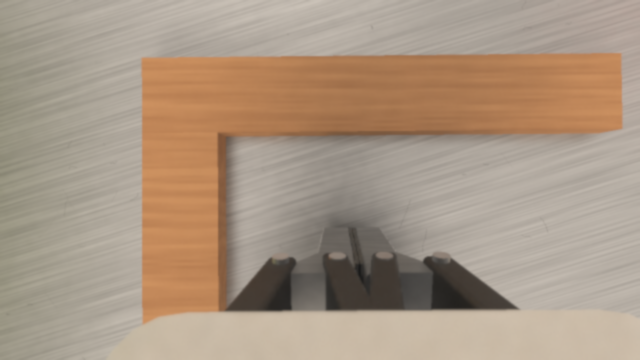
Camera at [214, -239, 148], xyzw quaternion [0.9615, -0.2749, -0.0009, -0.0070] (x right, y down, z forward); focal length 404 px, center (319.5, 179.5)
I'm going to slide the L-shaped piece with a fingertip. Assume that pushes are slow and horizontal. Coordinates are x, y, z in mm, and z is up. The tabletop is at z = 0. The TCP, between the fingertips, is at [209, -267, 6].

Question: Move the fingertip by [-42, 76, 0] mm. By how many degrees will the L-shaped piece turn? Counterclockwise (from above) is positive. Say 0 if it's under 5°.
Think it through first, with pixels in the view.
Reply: The push goes from [351, 259] to [135, 137].
In the view, it goes mostly left.
The center of mass is at [322, 136].
The push's line passes below the center of mass.
Pushing left, below the center of mass, turns it clockwise.
Answer: -19
